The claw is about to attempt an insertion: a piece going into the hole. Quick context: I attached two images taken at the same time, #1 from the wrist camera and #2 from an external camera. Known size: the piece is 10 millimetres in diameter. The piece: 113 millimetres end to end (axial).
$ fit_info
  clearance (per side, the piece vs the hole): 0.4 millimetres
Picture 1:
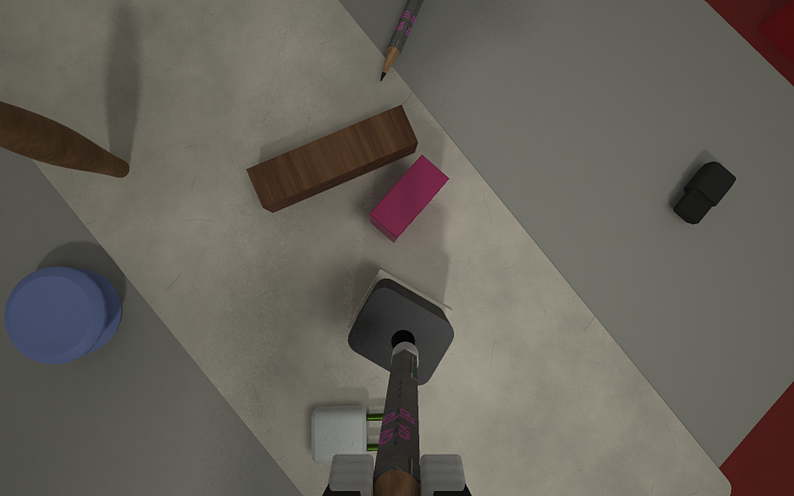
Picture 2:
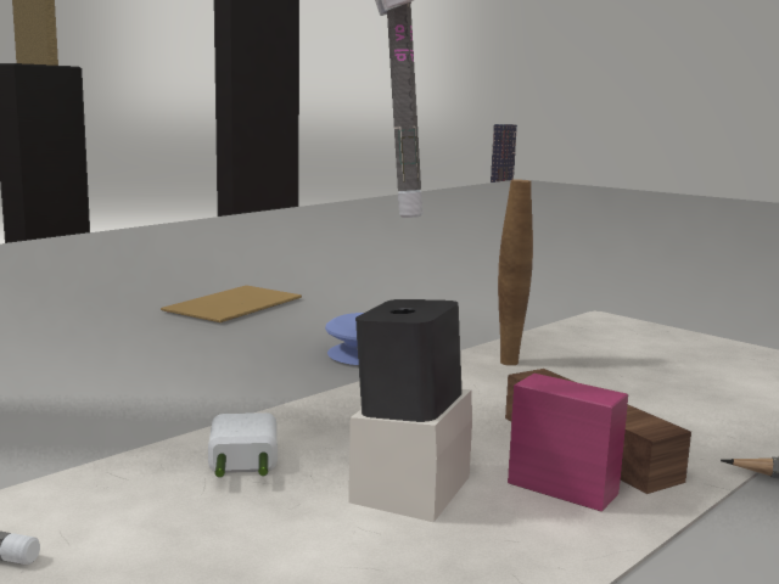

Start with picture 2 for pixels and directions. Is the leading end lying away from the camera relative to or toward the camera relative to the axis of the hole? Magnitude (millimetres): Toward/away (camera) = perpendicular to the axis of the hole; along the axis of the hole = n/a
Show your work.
Picture 2: leading end at x=411, y=216, hole at x=403, y=311
Picture 1: leading end at x=405, y=353, hole at x=403, y=341
Let g be the gap along the axis, d the offset away from picture 2's camera, and s the offset to the right in picture 2
s ≈ 5.5 mm
In picture 2 it looks 39.7 mm out along the axis: 0.98 g + 0.21 d = 39.7
In picture 1 it looks 0.6 mm across the axis (right is positive): -0.98 d + 0.19 s = 0.6
Solving: g = 40.4 mm, d = 0.5 mm
Final answer: 0.5 mm away
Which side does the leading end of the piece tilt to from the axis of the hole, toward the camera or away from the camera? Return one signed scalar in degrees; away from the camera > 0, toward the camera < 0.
-2
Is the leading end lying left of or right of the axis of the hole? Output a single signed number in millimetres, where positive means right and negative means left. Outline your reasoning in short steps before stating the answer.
Leading end at x=411, y=216, hole at x=403, y=311
Gap along the axis ≈ 40.5 mm
Pushed straight in, it lands at x=415, y=310
Its miss has a component of 12.8 px right
Scale that way ≈ 2.31 px/mm
Offset = 12.8 / 2.31 = 5.5 mm
Final answer: 5.5
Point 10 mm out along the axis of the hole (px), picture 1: x=403, y=347
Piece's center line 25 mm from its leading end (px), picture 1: x=404, y=375
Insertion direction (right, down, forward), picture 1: [0.00, -0.04, 1.00]
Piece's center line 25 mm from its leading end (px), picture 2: x=407, y=157
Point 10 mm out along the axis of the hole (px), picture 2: x=401, y=288
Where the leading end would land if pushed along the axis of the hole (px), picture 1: x=403, y=330
